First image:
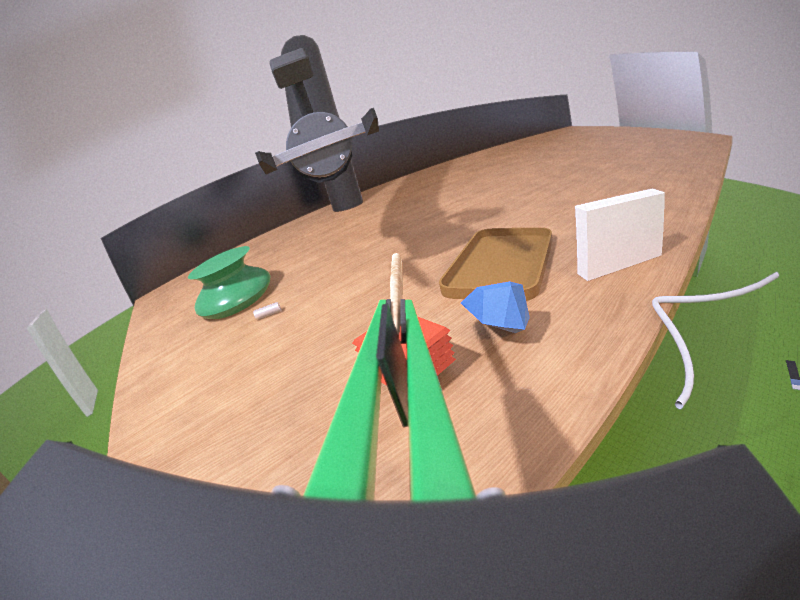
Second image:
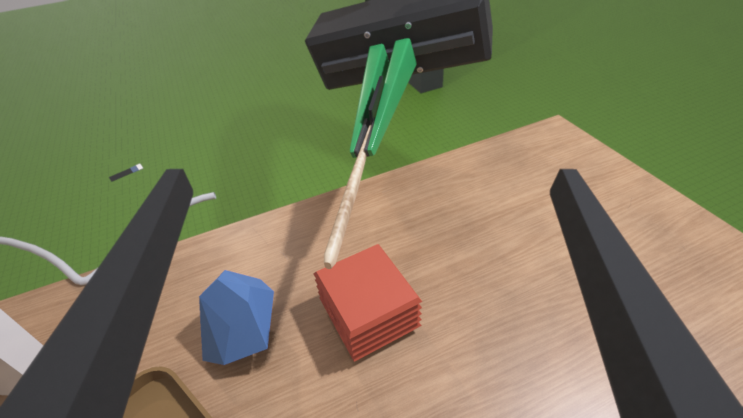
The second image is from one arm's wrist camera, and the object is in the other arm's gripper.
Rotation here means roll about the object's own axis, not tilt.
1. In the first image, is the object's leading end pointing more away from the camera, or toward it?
away
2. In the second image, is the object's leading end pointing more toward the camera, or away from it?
toward
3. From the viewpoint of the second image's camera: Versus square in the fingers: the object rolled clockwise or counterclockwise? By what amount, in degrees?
clockwise, 16°
